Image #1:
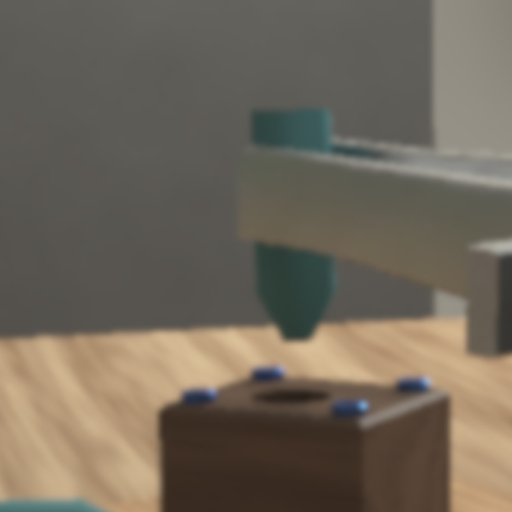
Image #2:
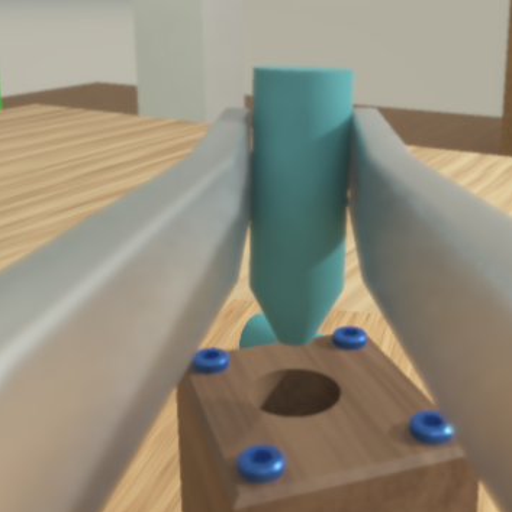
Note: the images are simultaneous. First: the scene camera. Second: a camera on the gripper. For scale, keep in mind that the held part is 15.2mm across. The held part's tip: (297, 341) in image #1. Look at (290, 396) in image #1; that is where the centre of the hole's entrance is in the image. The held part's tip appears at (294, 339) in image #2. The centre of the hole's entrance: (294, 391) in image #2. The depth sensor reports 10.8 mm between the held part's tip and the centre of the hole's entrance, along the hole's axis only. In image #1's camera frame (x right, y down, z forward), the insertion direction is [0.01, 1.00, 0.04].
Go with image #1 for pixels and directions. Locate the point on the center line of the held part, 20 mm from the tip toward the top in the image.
(294, 234)

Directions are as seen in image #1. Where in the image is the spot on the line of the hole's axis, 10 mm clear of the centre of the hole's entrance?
(289, 343)

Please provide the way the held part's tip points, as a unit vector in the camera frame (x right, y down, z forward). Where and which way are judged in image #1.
[0.03, 1.00, -0.04]

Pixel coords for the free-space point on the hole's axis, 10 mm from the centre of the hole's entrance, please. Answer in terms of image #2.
(294, 337)

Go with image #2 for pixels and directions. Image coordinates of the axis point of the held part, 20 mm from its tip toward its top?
(298, 219)

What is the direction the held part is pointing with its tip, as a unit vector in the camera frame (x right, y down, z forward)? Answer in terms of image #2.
[-0.03, 0.98, 0.18]

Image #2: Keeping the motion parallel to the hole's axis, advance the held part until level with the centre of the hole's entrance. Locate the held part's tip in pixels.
(294, 398)

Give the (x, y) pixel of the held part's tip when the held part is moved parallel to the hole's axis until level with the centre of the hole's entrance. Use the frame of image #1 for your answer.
(298, 398)

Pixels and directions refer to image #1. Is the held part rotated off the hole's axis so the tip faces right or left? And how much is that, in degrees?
1° right

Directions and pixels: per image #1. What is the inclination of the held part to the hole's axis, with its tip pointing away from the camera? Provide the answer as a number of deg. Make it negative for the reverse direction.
-4

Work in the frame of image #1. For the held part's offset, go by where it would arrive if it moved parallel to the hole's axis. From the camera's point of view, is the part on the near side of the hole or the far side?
The near side.

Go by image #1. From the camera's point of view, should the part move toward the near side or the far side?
Toward the far side.
